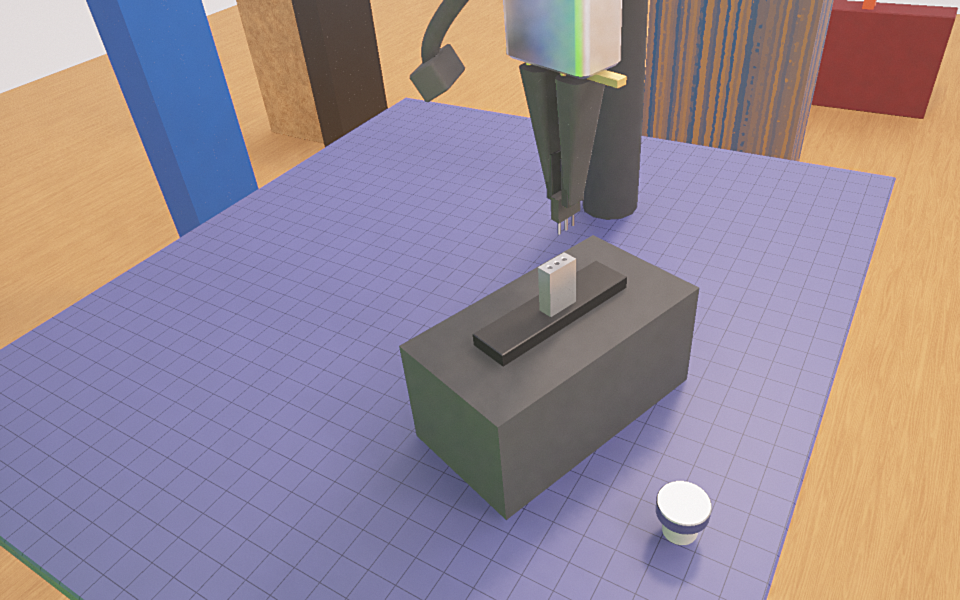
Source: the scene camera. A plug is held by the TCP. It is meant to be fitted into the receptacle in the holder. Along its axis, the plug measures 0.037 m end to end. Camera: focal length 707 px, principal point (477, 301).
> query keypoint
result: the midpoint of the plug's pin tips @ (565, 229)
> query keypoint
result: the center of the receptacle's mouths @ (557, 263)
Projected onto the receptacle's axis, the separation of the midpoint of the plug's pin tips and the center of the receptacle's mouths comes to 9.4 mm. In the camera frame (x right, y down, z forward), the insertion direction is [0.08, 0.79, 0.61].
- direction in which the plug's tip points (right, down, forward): [0.09, 0.74, 0.67]
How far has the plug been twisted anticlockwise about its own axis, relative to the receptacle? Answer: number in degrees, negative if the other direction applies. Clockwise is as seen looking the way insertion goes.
0
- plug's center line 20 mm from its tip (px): (565, 209)
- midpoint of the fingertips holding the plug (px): (565, 198)
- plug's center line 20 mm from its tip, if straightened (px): (565, 208)
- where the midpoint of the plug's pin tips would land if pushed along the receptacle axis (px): (566, 238)
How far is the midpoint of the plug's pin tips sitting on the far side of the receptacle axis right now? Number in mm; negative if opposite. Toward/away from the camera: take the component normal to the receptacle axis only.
35.6
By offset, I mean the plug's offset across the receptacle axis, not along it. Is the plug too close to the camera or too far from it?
Too far
